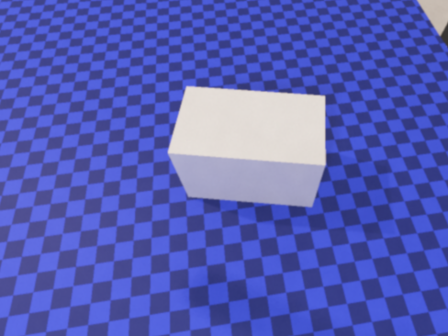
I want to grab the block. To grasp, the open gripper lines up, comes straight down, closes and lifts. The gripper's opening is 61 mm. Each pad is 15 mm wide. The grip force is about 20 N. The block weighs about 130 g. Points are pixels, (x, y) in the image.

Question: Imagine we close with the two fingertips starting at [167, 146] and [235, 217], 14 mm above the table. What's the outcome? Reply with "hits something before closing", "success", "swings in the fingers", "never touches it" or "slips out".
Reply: slips out
